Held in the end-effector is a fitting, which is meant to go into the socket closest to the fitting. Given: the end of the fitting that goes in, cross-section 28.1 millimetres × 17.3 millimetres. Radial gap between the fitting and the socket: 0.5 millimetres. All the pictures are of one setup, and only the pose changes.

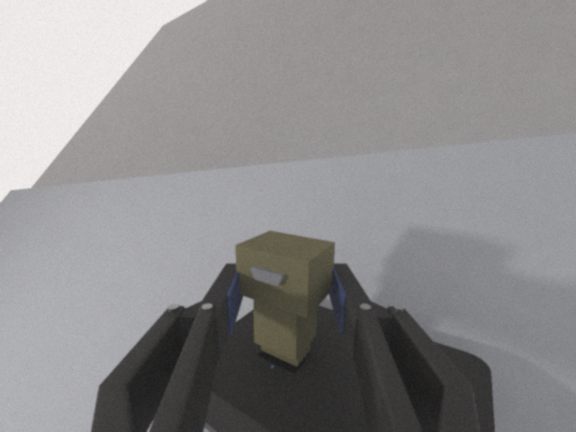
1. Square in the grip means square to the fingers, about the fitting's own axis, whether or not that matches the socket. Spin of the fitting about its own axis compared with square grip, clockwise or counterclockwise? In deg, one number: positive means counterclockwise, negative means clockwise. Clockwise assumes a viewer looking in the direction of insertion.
-31
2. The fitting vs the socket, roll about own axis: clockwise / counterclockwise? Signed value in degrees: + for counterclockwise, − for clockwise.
3
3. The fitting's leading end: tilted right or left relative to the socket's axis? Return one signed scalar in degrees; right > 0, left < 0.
-2
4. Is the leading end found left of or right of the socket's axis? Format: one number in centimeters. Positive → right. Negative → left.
0.12
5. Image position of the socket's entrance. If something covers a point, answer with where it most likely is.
(284, 354)
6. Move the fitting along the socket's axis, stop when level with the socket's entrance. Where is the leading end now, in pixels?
(285, 352)

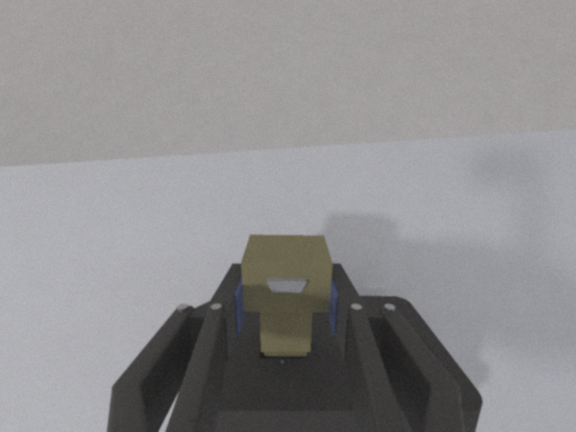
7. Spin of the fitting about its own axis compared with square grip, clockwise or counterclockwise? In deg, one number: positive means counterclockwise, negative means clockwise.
0
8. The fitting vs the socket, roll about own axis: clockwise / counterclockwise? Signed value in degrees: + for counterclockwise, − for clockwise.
0
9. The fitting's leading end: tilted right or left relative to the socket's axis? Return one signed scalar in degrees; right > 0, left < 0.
0
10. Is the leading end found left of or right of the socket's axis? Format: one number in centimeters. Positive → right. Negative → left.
0.21
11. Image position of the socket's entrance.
(282, 347)
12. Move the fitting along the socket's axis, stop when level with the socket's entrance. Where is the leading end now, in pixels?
(285, 347)

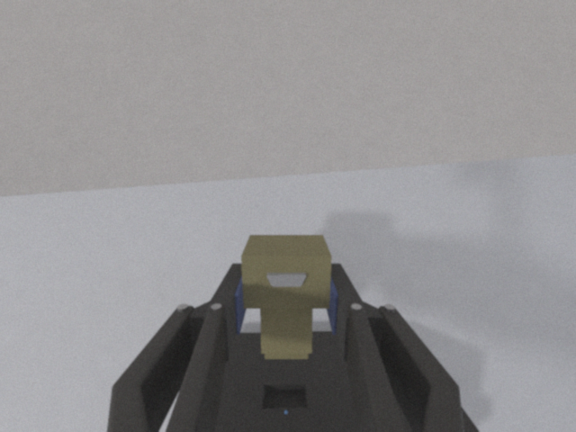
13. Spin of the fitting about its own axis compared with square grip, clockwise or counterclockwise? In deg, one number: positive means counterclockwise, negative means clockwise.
0
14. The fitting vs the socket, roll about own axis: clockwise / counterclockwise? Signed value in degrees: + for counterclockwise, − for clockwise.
-2
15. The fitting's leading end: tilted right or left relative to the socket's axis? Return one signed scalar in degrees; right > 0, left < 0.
0
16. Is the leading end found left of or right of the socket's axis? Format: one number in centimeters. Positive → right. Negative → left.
0.07
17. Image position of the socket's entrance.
(285, 394)
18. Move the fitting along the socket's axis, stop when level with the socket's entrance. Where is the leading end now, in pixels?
(286, 385)
